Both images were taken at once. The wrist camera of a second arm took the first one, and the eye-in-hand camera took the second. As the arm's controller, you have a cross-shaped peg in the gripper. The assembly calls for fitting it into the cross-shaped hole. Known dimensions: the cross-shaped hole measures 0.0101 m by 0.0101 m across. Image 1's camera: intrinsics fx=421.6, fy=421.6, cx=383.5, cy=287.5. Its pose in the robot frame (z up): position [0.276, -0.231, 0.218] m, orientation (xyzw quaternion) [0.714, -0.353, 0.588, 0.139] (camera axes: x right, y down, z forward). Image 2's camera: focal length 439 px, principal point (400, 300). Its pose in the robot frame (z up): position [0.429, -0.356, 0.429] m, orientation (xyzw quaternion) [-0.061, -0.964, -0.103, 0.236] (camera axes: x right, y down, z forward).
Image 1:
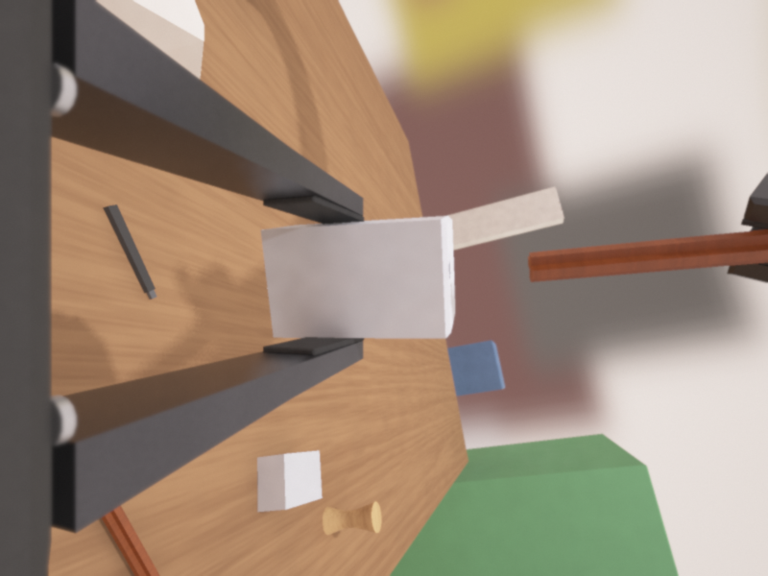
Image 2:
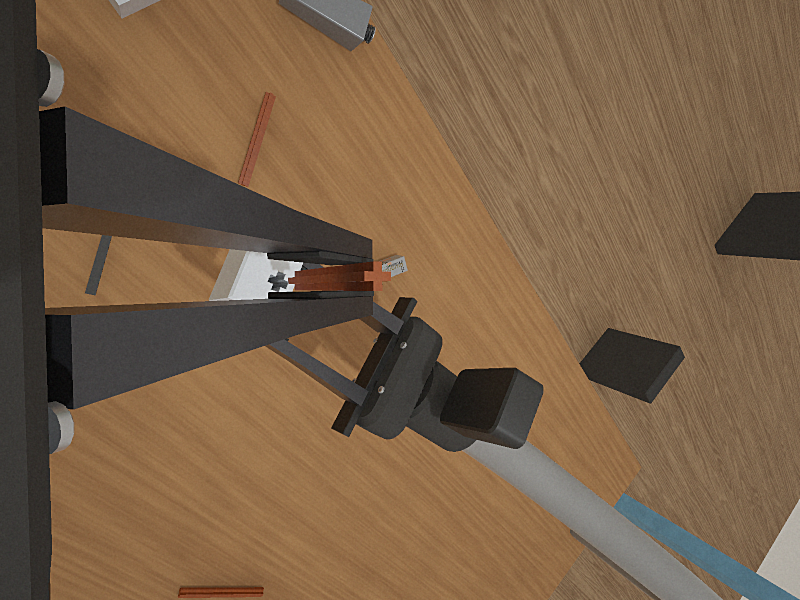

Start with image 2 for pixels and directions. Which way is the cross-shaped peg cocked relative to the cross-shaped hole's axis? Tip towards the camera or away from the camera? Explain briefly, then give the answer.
Tip at (297, 280)
50 mm back along its center line: (336, 278)
If it were straight, that would be at (342, 272)
The difference has a component of 6.8 px towards the camera
At about 2.48 px/mm, that's 6.8 / 2.48 = 2.7 mm
Its rear end leans asin(2.7 / 50) = 3° that way, so its tip points away from the camera
Answer: away
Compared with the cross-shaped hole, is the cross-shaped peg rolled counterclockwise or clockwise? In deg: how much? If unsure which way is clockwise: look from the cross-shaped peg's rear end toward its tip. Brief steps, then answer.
Across its tip, its midline runs from (297, 271) to (297, 290)
Matched to the cross-shaped hole, that would run from (301, 272) to (294, 289)
So it's rolled about 23° counterclockwise
Answer: counterclockwise, 23 degrees
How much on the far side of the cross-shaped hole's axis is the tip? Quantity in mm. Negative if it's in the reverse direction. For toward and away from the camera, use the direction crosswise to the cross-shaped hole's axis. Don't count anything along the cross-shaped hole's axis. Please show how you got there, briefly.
Image 2: tip at (297, 280), cross-shaped hole at (278, 281)
Image 1: tip at (530, 267), cross-shaped hole at (450, 269)
Let g be the gap along the axis, d the offset away from image 2's camera, and s the offset downward in image 2
s ≈ 1.3 mm
In image 2 it looks 8.6 mm out along the axis: 0.29 g + 0.96 d - 0.01 s = 8.6
In image 1 it looks 24.1 mm out along the axis: 1.0 g - 0.05 d - 0.05 s = 24.1
Solving: g = 24.2 mm, d = 1.6 mm
Answer: 1.6
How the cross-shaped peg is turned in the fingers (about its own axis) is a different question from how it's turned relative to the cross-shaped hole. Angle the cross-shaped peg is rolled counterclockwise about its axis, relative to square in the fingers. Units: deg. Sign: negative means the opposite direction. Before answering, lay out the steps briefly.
Across its tip, its midline runs from (297, 271) to (297, 290)
Square in the fingers, that would run from (297, 271) to (297, 290)
So it's rolled about 0°
Answer: 0
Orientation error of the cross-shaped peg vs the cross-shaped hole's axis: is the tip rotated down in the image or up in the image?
up
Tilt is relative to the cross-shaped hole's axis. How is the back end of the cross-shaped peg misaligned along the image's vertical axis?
Tilted down
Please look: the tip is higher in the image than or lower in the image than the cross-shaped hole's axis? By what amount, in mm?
lower, 1.3 mm
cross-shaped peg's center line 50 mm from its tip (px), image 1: (716, 250)
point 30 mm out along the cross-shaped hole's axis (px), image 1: (548, 266)
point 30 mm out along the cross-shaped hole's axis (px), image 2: (297, 277)
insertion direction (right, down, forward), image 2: [-0.53, 0.02, 0.85]
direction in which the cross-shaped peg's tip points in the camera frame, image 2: [-0.49, -0.02, 0.87]
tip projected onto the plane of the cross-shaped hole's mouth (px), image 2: (282, 283)
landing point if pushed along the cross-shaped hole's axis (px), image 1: (449, 270)
